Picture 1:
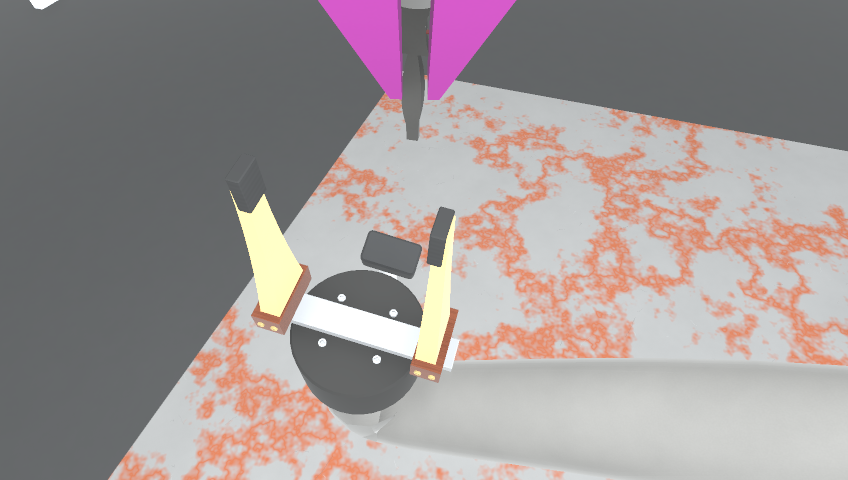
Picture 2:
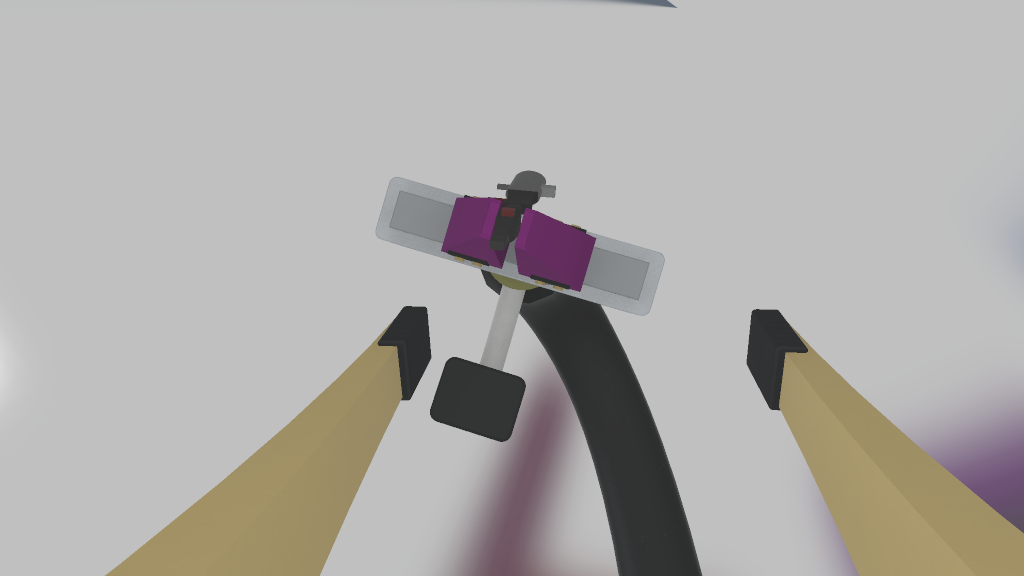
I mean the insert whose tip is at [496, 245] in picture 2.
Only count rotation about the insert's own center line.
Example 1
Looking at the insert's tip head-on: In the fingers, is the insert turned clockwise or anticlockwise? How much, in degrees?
Anticlockwise, 12°
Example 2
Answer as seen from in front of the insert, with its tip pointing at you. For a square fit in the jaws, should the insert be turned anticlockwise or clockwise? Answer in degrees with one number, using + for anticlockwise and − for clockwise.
-12
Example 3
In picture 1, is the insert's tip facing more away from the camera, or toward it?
Away
